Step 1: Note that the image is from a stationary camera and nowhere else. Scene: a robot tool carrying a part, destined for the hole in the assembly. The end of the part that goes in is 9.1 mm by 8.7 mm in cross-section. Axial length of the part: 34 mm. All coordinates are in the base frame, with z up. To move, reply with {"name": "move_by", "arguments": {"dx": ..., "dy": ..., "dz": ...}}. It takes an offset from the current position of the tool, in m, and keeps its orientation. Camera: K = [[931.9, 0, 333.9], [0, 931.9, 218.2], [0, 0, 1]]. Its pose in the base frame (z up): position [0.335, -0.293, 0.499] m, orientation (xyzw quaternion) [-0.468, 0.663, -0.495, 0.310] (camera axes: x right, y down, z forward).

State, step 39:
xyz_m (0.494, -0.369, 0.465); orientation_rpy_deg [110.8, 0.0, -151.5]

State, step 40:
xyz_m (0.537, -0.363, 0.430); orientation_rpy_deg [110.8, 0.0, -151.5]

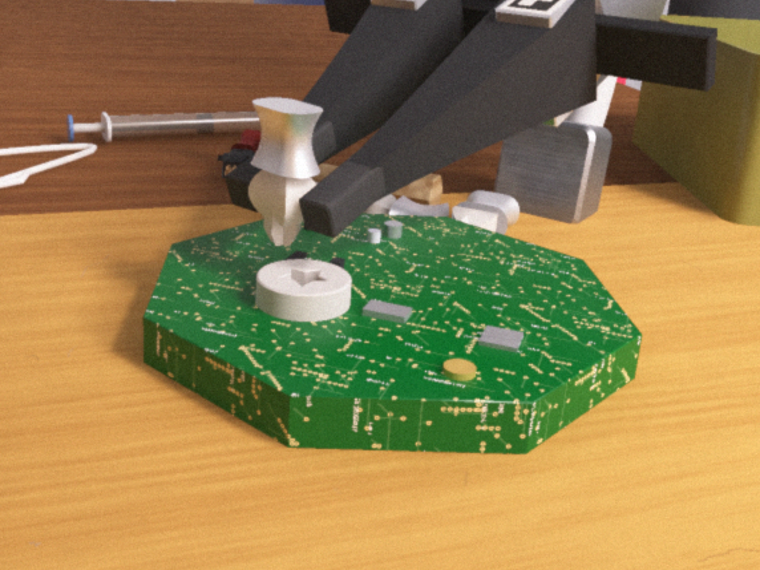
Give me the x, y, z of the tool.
(0.537, -0.363, 0.430)
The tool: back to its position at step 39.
{"name": "move_by", "arguments": {"dx": -0.043, "dy": -0.006, "dz": 0.035}}
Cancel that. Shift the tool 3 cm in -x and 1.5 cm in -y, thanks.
{"name": "move_by", "arguments": {"dx": -0.030, "dy": -0.015, "dz": 0.000}}
